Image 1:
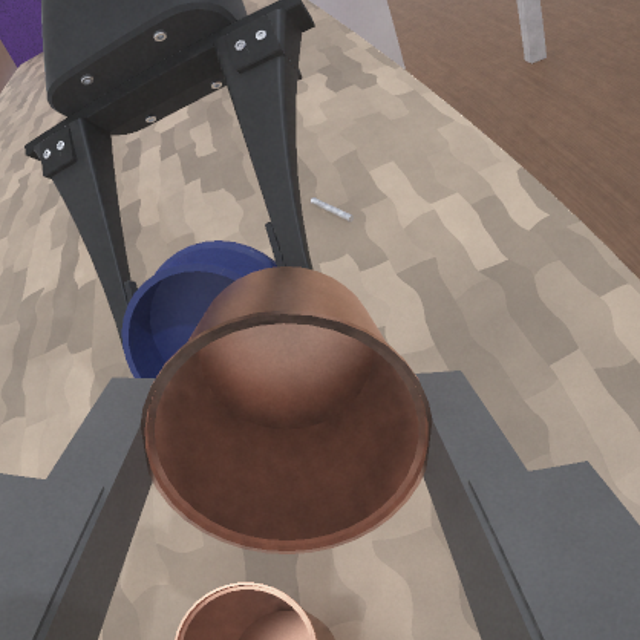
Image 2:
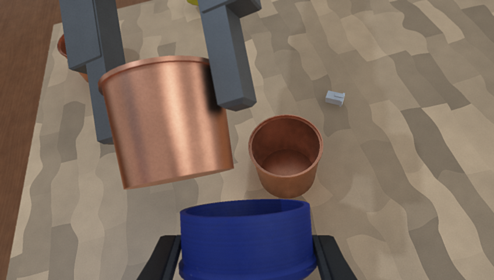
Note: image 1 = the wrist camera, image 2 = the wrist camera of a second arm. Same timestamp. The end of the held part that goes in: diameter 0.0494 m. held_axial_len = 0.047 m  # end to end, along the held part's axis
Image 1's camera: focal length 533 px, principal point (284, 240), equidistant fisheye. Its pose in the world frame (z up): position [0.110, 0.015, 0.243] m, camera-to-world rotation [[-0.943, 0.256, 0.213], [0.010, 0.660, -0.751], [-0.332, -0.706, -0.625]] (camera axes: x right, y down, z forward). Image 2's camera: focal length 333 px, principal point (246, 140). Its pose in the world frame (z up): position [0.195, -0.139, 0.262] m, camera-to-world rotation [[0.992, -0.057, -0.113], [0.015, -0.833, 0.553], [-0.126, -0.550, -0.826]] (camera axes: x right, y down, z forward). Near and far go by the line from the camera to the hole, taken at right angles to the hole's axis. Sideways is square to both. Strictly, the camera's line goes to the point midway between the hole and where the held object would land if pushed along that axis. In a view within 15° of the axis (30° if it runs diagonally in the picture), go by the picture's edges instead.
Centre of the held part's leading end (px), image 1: (286, 354)
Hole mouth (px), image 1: (204, 350)
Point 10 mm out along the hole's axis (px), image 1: (194, 364)
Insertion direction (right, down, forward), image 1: [0.15, -0.22, 0.96]
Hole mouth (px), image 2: (244, 206)
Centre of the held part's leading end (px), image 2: (180, 178)
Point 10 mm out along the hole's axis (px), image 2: (243, 183)
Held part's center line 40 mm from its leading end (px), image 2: (166, 94)
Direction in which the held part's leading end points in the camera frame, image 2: [0.20, 0.97, -0.12]
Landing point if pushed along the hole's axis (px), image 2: (182, 209)
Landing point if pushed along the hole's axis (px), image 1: (293, 334)
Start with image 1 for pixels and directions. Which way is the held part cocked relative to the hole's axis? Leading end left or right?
Left
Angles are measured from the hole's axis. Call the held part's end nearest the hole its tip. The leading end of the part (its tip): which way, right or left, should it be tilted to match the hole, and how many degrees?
Right, 7°
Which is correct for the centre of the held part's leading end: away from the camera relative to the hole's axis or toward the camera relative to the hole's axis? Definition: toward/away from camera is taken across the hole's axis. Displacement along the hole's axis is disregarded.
Toward
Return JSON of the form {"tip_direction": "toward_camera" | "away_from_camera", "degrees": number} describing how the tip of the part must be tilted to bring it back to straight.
{"tip_direction": "toward_camera", "degrees": 4}
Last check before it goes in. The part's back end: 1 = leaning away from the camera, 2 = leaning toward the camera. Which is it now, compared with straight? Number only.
2
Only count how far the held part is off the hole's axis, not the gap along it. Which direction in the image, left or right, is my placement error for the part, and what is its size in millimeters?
Right, 21 mm
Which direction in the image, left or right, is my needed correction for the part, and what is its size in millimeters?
Left, 21 mm
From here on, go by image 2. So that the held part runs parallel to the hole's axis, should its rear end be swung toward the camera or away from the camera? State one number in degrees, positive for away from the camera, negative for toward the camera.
-4
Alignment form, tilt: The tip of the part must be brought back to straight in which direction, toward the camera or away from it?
The tip must be brought back 4° away from the camera.
